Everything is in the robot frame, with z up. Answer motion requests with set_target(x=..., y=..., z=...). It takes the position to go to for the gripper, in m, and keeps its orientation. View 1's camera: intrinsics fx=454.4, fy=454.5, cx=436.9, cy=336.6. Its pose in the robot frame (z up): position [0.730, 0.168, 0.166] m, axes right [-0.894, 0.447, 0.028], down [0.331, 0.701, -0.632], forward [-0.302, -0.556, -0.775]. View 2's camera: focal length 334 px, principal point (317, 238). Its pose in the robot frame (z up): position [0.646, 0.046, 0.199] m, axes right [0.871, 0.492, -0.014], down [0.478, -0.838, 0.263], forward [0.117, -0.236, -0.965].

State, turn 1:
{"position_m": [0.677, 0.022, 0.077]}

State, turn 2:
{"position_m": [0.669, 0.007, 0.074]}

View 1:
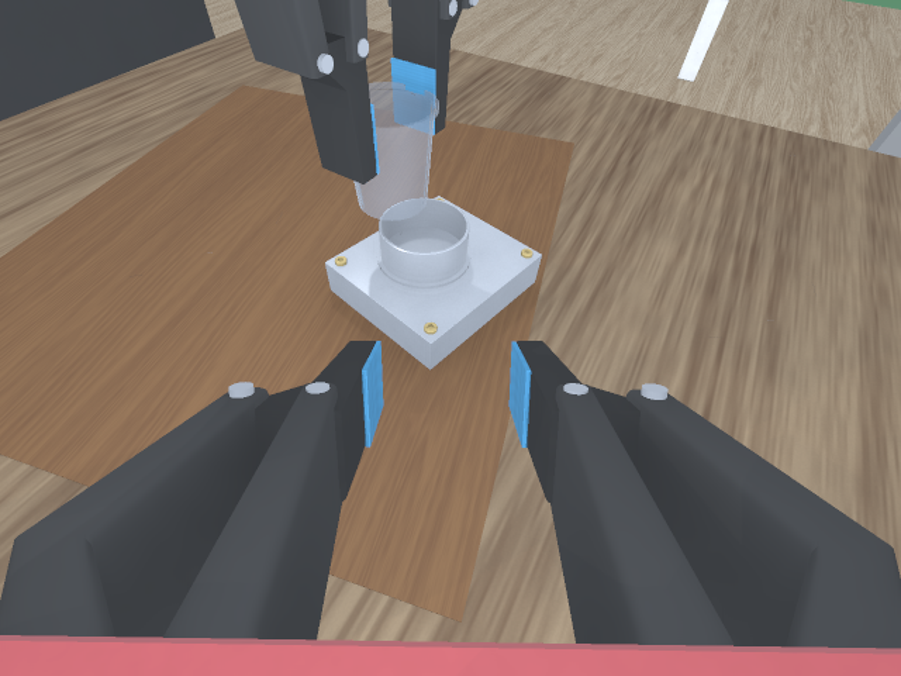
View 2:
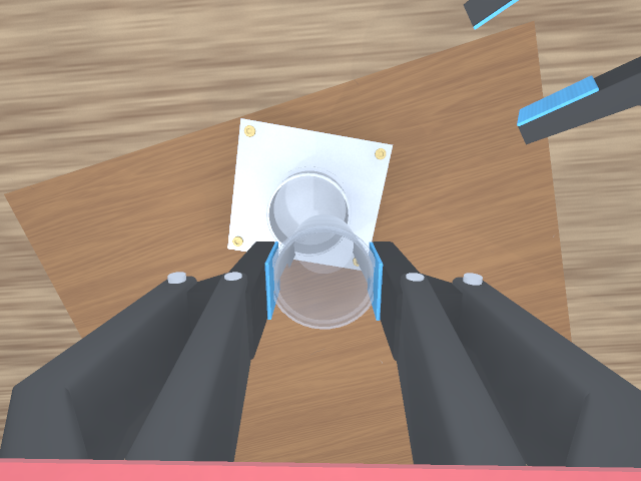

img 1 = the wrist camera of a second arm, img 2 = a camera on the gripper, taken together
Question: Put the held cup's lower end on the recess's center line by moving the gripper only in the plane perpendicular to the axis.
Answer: set_target(x=0.657, y=0.013, z=0.074)
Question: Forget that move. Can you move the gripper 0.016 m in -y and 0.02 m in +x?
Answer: set_target(x=0.689, y=-0.009, z=0.074)
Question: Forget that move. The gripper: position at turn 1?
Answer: [0.677, 0.022, 0.077]
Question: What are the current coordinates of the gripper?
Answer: [0.669, 0.007, 0.074]
